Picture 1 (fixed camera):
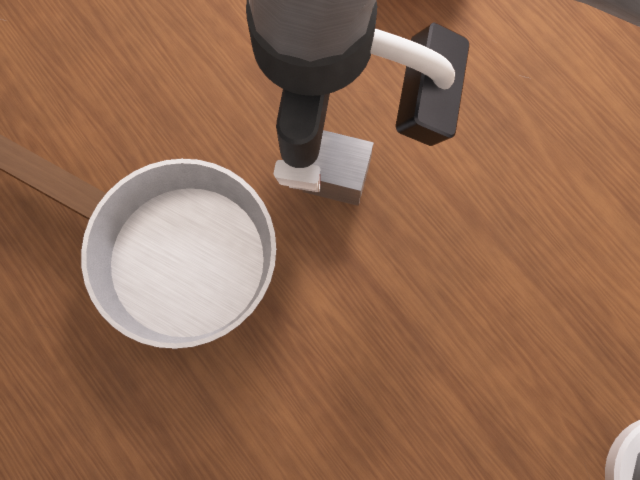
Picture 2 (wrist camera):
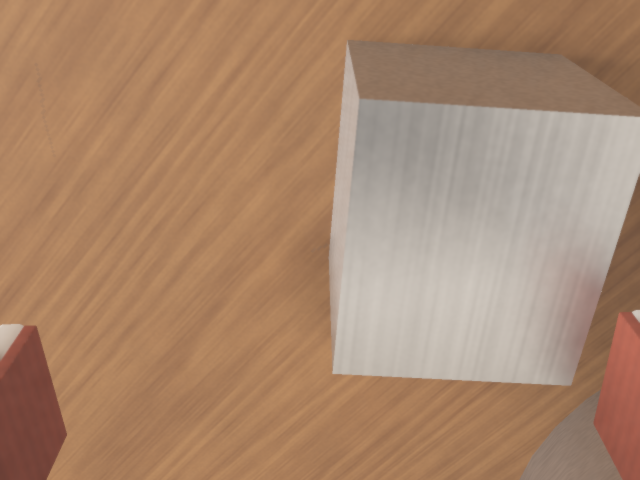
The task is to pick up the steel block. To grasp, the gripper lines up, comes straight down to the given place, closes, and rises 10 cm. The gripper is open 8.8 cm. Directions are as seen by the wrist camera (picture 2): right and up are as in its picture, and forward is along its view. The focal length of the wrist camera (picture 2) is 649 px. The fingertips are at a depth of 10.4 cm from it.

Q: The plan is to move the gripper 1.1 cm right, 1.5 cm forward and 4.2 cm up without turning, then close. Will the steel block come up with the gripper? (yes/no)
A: yes

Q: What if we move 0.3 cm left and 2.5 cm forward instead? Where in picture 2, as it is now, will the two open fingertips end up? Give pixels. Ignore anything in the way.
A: (89, 354) and (533, 344)
